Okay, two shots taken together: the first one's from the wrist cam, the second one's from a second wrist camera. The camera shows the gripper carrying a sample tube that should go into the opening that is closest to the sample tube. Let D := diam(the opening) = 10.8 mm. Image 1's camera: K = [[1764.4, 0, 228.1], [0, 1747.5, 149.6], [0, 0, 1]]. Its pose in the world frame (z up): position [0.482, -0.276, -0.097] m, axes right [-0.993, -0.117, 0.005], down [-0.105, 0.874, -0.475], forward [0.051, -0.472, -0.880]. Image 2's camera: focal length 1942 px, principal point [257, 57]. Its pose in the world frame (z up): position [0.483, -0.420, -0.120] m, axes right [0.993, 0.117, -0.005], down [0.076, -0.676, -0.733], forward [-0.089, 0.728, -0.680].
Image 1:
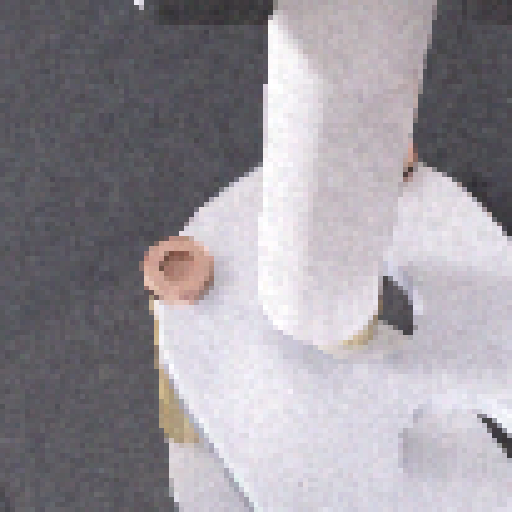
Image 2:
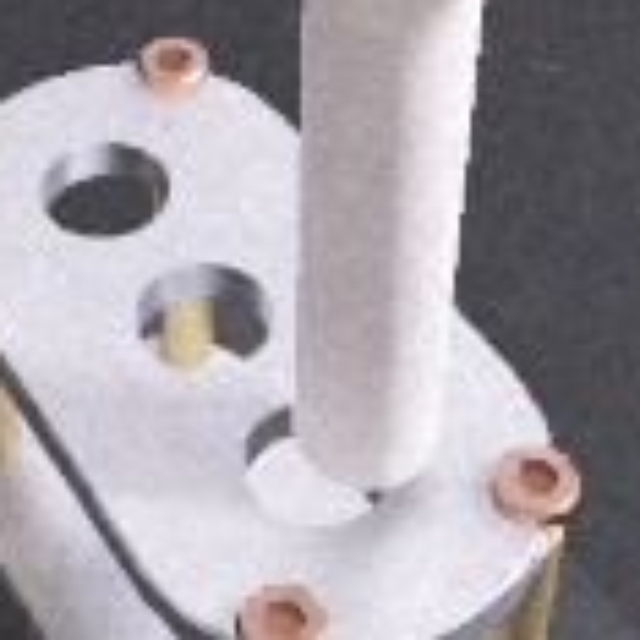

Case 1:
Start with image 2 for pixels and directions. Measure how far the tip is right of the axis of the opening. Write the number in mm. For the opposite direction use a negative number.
+3
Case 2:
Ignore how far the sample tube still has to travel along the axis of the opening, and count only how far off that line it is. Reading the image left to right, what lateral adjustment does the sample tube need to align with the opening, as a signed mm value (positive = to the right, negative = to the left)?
-3 mm
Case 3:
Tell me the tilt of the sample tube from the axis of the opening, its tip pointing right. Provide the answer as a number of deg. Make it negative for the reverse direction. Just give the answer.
0
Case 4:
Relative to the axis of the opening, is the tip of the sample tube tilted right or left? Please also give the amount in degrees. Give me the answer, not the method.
0 deg
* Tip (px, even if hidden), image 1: [319, 292]
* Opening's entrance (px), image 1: [357, 303]
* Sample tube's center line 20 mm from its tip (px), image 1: [331, 186]
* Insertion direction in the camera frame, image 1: [0.00, 0.48, 0.88]
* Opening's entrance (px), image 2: [316, 461]
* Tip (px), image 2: [364, 436]
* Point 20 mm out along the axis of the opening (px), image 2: [321, 278]
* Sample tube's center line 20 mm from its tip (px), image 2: [376, 247]
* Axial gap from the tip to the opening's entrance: 3 mm
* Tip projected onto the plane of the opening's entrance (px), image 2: [363, 459]
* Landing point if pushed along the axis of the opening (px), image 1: [317, 305]
